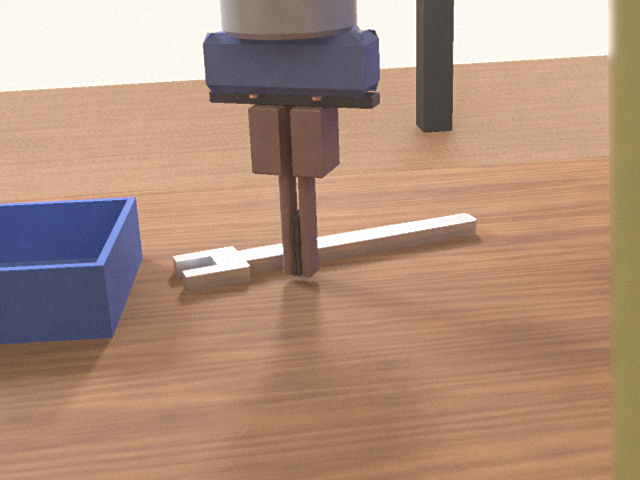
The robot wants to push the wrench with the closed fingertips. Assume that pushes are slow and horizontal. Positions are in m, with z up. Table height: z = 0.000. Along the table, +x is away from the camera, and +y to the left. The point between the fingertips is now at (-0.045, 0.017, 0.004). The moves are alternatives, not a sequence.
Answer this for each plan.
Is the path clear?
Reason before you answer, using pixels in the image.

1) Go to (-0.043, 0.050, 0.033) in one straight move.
Path of the gripper's tip: (301, 271) to (237, 223)
Height above the table: 0.004 m to 0.033 m
Nothing is in the way.
Answer: Yes

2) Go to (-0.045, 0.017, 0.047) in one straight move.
Path of the gripper's tip: (301, 271) to (297, 197)
Height above the table: 0.004 m to 0.047 m
Nothing is in the way.
Answer: Yes
